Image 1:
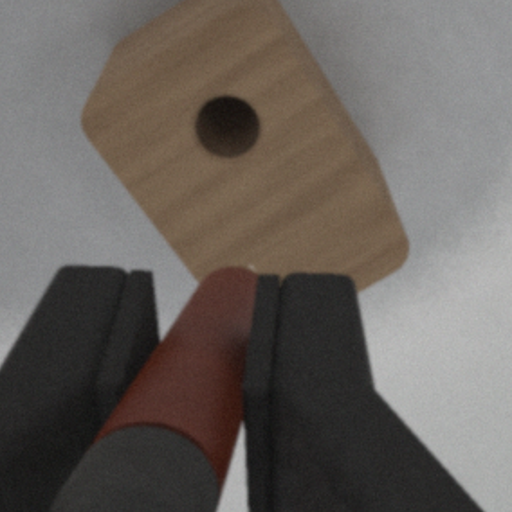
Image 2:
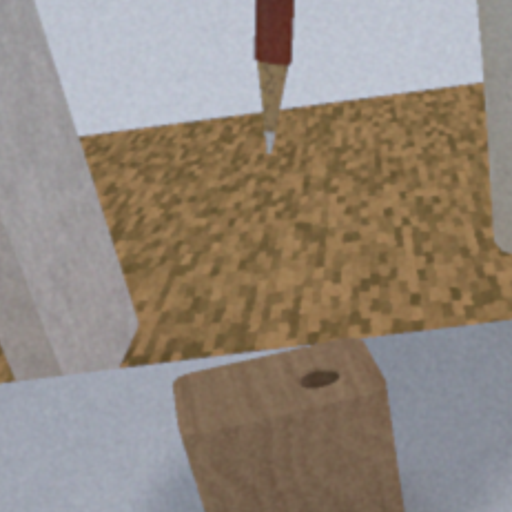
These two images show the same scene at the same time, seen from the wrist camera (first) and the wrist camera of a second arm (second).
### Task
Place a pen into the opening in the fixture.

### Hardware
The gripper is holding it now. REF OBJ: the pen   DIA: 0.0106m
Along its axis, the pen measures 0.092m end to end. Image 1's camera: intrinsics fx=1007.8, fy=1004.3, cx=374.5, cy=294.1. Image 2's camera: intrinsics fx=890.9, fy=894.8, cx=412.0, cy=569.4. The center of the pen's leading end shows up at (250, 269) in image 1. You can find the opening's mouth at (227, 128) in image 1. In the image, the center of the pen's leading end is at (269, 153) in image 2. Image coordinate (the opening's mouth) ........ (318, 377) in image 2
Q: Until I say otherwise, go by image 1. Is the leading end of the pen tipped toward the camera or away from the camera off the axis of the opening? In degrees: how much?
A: Away, 13°

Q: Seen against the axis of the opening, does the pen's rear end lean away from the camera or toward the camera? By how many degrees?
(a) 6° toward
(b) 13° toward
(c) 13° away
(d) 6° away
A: b

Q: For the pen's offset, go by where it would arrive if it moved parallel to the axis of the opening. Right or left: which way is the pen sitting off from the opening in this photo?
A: right

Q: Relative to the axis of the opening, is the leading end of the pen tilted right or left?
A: Right

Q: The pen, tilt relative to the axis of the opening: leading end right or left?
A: Right
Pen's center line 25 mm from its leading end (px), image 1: (233, 307)
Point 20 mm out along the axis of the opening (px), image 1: (226, 157)
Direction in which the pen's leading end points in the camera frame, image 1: [-0.03, -0.22, 0.97]
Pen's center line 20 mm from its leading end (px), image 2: (272, 78)
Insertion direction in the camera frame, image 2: [0.11, 0.77, 0.63]
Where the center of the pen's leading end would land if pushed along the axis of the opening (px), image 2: (315, 383)
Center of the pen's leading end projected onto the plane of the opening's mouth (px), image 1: (247, 126)
